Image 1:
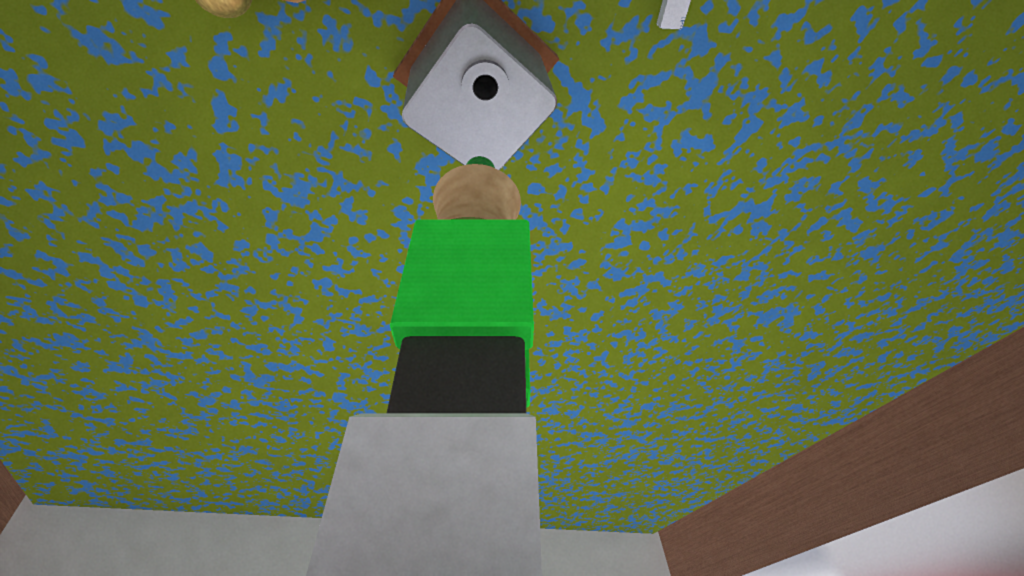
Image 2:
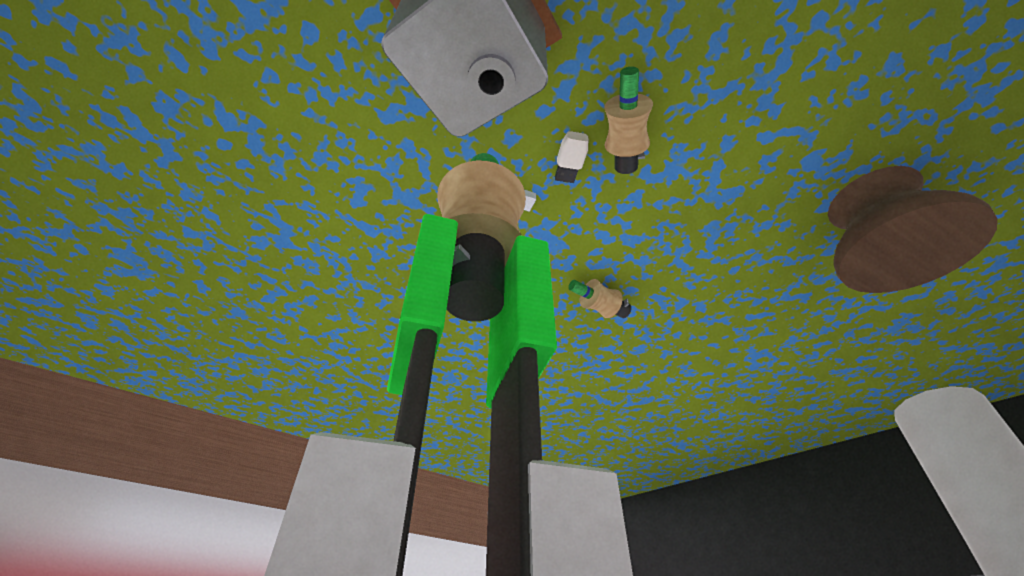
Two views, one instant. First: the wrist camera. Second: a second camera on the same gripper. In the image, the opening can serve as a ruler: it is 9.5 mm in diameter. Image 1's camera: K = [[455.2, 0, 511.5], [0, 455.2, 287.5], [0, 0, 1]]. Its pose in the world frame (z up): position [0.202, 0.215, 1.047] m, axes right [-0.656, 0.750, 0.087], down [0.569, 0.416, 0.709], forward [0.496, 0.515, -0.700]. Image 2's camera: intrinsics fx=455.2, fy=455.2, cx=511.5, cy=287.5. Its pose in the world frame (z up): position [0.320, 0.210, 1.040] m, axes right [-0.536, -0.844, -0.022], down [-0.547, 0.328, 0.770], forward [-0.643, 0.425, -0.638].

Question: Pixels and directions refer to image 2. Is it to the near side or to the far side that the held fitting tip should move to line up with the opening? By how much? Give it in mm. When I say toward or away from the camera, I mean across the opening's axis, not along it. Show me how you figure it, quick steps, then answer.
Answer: Image 2: tip at (484, 165), opening at (491, 82)
Image 1: tip at (480, 168), opening at (485, 87)
Let g be the gap along the axis, d the offset away from image 2's camera, and s the offset to the right in image 2
s ≈ 0.7 mm
In image 2 it looks 23.2 mm out along the axis: 0.44 g + 0.9 d = 23.2
In image 1 it looks -4.4 mm across the axis (right is positive): 1.0 d - 0.08 s = -4.4
Solving: g = 61.6 mm, d = -4.3 mm
=> 4.3 mm to the far side
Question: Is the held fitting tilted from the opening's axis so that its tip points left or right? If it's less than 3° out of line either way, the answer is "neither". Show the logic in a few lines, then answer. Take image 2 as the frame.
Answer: Tip at (484, 165)
50 mm back along its center line: (475, 282)
If it were straight, that would be at (471, 294)
The difference has a component of 2.3 px right
At about 4.38 px/mm, that's 2.3 / 4.38 = 0.5 mm
Its rear end leans asin(0.5 / 50) = 1° that way, so its tip points left
=> neither
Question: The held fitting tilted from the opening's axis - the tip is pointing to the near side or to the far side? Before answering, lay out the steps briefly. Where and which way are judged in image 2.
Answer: If it were straight, the held fitting would be seen about 36° from end-on
It's seen about 31° from end-on
Its rear end leans 36 - 31 = 5° to the near side, so its tip points to the far side
=> far side
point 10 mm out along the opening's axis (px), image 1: (486, 98)
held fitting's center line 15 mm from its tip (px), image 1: (477, 197)
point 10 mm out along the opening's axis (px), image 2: (489, 95)
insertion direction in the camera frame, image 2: [0.02, -0.77, 0.64]
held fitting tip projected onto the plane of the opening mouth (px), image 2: (494, 71)
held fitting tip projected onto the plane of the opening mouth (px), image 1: (474, 88)
